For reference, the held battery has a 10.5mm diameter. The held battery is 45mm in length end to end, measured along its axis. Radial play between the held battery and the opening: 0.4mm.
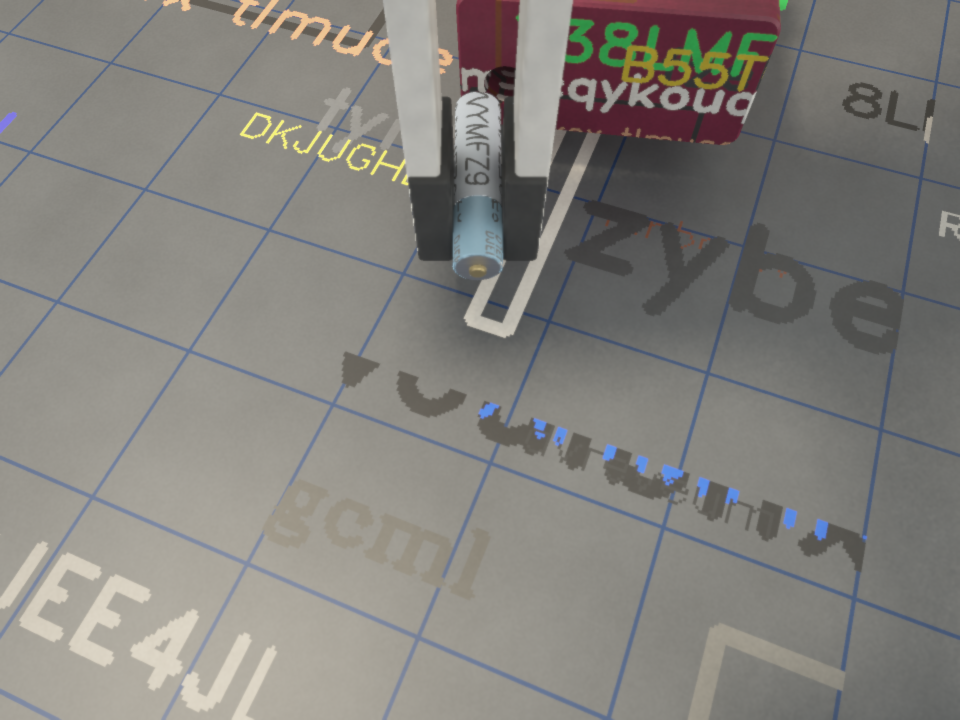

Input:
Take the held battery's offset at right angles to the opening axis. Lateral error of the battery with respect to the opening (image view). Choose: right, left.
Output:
Left

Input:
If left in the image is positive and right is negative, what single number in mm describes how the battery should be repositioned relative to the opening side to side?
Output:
-5.8 mm

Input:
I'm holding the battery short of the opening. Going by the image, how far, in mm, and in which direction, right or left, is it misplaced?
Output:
5.8 mm, left

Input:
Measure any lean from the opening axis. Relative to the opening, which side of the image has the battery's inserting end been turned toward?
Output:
Left

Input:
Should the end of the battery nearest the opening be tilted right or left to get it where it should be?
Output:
right

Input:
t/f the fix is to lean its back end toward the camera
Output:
true
